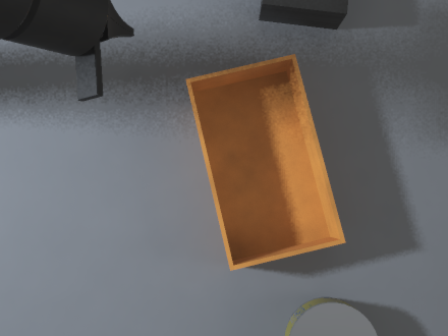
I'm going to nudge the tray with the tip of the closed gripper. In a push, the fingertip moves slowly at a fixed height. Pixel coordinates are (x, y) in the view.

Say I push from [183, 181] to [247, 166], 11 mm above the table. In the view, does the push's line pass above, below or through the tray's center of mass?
Through it

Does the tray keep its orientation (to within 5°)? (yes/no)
yes
